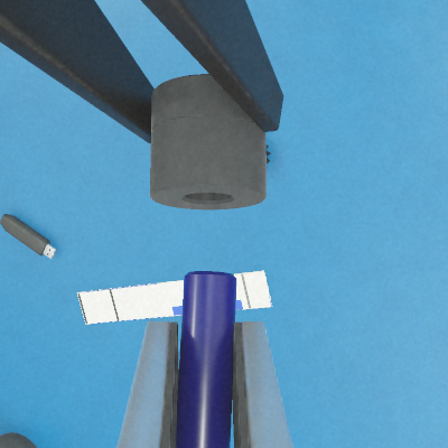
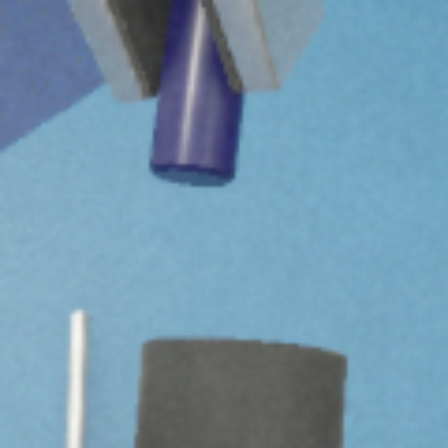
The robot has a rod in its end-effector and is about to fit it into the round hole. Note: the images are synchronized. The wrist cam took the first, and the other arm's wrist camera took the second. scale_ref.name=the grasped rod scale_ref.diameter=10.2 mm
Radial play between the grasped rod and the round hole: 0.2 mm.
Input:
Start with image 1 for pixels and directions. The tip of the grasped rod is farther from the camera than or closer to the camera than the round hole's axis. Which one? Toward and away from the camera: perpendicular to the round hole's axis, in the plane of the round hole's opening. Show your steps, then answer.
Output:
Image 1: tip at (210, 274), round hole at (208, 198)
Image 2: tip at (191, 178), round hole at (244, 350)
Let g be the gap along the axis, d the offset away from image 1's camera, and s the offset to the right in image 1
s ≈ 0.6 mm
In image 1 it looks 14.5 mm out along the axis: 0.98 g + 0.21 d = 14.5
In image 2 it looks -7.6 mm across the axis (right is positive): 0.46 d - 0.89 s = -7.6
Solving: g = 18.1 mm, d = -15.4 mm
Answer: Closer

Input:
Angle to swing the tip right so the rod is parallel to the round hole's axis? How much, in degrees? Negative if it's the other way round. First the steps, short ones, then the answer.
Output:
Tip at (210, 274)
30 mm back along its center line: (202, 436)
If it were straight, that would be at (210, 436)
The difference has a component of 7.2 px left
At about 5.43 px/mm, that's 7.2 / 5.43 = 1.3 mm
Its tail end leans asin(1.3 / 30) = 2° that way, so its tip points right
Answer: -2

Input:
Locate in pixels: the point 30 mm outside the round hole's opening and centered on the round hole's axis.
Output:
(207, 336)

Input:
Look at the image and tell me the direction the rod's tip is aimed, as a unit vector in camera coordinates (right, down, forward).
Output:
[0.05, -0.98, 0.21]

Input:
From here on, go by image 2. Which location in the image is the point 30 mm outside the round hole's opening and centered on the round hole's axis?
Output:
(261, 116)

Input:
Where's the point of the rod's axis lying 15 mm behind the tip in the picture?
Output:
(206, 55)

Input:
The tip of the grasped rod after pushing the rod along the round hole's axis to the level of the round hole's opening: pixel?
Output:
(179, 334)

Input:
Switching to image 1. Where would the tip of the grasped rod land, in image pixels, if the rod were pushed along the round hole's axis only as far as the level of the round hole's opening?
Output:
(211, 182)
